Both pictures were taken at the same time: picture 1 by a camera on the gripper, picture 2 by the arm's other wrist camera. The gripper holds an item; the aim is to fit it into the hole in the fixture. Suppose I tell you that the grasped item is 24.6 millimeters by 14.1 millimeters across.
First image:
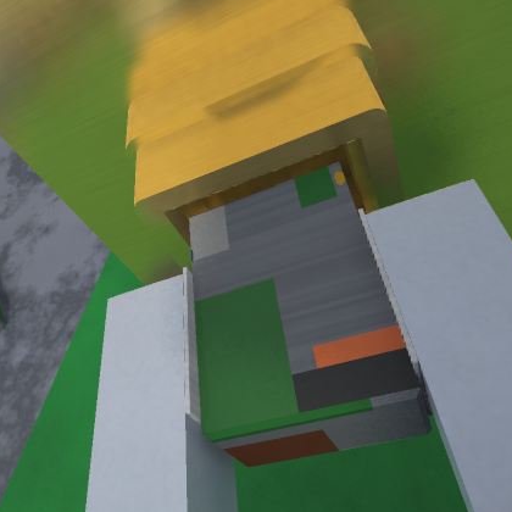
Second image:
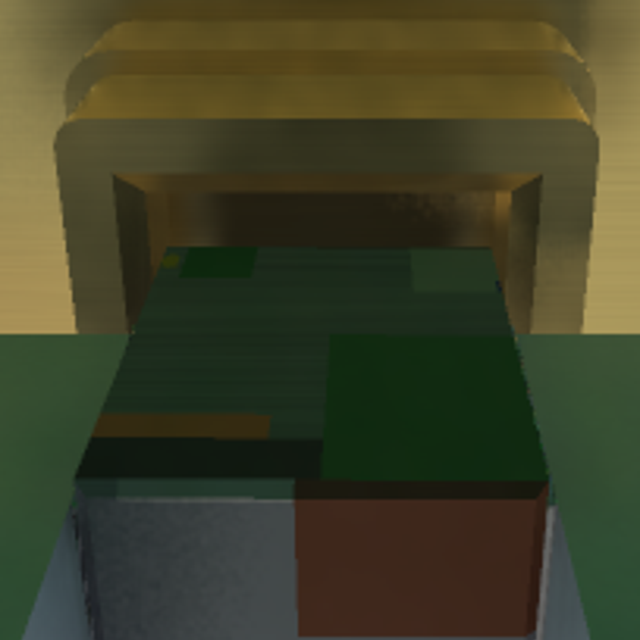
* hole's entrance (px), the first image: (277, 220)
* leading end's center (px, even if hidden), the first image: (273, 215)
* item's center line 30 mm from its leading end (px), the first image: (309, 383)
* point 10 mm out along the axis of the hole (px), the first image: (286, 266)
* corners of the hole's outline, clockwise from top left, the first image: (179, 215), (349, 152), (370, 224), (221, 272)
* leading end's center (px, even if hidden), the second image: (330, 328)
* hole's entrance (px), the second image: (328, 307)
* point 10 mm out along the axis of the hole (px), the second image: (326, 361)
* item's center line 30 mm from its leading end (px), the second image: (317, 530)
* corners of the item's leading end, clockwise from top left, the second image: (178, 252), (480, 252), (472, 399), (189, 399)
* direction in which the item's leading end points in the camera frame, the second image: [0.00, -0.50, 0.87]
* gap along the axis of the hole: 0.2 mm
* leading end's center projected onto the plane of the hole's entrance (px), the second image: (330, 327)
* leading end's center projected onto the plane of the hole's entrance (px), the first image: (273, 214)

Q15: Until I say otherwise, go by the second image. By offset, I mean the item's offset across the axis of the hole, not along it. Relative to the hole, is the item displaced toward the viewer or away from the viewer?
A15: Away from the viewer

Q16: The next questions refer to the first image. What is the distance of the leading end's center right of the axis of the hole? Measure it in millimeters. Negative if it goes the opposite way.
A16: -0.4

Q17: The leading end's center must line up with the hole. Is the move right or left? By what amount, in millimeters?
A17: right, 0.4 mm
